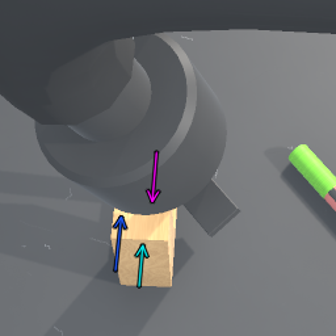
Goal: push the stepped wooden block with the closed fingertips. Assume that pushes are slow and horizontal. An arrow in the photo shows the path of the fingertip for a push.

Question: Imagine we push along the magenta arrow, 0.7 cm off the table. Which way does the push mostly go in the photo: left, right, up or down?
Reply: down

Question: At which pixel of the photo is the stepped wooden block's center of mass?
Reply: (146, 232)

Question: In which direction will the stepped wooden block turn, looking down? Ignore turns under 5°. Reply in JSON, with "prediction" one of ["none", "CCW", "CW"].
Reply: {"prediction": "none"}
